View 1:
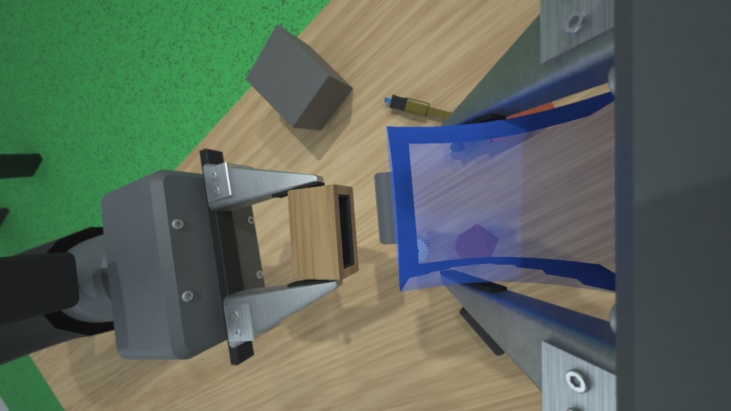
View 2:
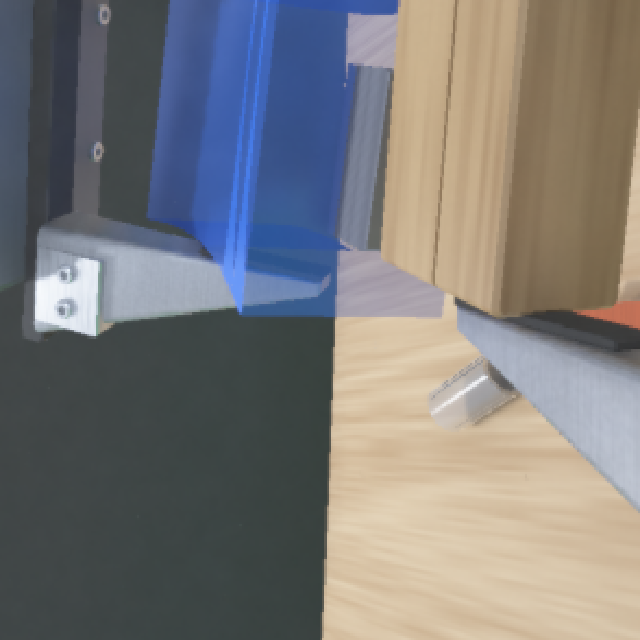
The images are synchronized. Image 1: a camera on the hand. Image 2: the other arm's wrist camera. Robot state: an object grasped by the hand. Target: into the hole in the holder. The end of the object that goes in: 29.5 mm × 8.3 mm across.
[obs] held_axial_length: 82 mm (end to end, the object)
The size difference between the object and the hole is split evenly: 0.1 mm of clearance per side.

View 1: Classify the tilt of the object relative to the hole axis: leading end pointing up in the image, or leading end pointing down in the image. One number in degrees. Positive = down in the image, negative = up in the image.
0

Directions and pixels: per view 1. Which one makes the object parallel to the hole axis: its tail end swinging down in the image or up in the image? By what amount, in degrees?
0 degrees
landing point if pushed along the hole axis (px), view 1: (348,211)

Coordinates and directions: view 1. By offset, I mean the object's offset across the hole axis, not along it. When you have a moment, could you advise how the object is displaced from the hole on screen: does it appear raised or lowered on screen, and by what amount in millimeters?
Raised, 9 mm

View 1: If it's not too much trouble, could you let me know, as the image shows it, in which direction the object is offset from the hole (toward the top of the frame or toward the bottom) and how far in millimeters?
Toward the top of the frame, 9 mm
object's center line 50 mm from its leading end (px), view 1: (510,198)

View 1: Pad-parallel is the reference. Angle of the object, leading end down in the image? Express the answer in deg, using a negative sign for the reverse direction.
+4
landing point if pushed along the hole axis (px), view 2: (459,181)

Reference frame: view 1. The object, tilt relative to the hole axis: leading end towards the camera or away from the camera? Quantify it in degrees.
towards, 3 degrees

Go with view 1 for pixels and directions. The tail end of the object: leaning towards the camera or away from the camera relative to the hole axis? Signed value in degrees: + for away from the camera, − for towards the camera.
+3
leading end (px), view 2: (400,163)
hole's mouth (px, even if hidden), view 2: (447,121)
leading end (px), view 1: (379,208)
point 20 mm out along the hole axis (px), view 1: (389,228)
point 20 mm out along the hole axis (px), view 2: (372,107)
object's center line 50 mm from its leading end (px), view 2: (281,124)

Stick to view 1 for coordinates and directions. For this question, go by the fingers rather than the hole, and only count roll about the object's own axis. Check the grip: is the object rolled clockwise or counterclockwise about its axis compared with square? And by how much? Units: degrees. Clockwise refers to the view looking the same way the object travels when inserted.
counterclockwise, 3 degrees

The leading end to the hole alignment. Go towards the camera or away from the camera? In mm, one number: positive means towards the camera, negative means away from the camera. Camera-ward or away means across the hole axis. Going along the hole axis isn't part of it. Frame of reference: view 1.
+3

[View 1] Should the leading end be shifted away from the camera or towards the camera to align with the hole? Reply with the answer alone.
towards

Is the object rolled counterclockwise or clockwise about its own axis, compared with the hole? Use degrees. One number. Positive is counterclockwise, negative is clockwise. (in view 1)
+4
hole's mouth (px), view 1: (346,230)
